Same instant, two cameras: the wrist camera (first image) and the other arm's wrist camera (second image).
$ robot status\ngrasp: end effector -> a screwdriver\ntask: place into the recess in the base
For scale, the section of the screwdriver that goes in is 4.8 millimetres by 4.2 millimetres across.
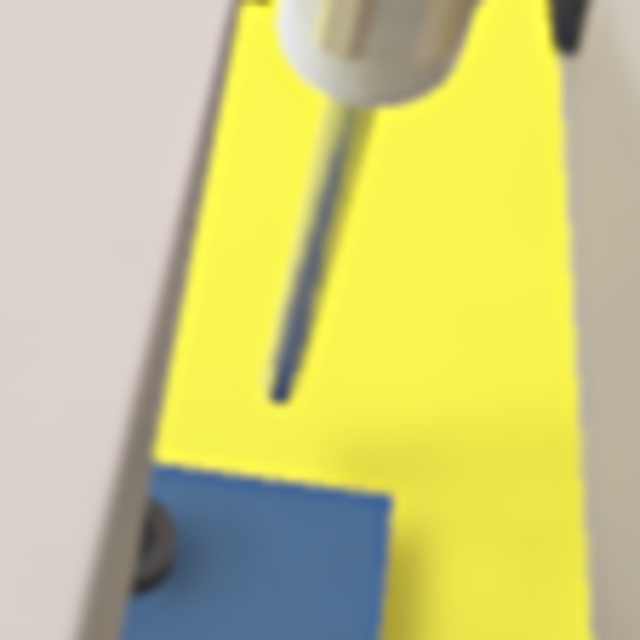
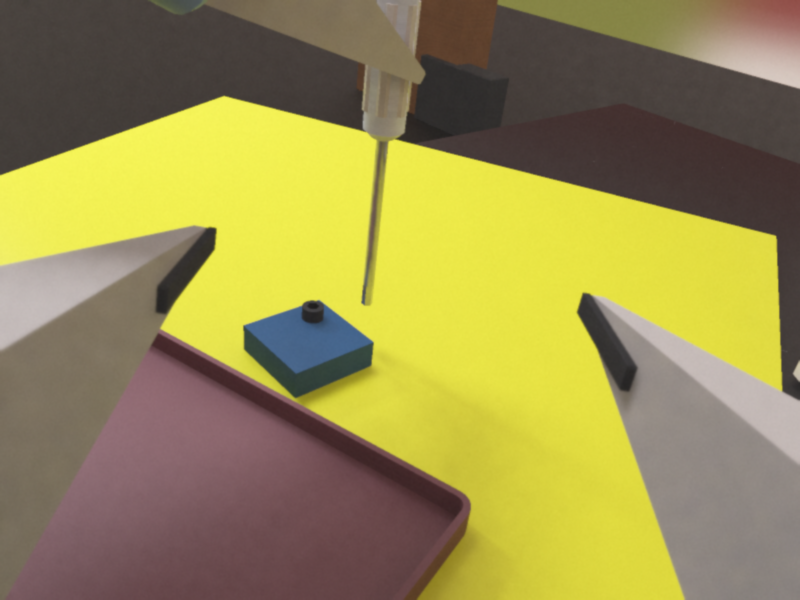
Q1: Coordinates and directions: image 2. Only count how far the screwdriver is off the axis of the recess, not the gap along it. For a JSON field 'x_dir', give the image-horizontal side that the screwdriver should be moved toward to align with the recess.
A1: left
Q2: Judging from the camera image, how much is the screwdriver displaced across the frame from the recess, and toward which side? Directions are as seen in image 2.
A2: 22.4 mm toward the right
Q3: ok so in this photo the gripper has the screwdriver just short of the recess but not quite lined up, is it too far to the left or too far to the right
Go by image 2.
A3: too far to the right
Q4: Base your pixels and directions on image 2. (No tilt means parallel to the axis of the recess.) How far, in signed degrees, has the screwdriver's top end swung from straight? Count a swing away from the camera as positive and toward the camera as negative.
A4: -2°
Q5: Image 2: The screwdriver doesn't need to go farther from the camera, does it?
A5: No, it doesn't.
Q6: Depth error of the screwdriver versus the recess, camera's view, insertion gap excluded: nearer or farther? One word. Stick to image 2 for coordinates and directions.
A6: farther
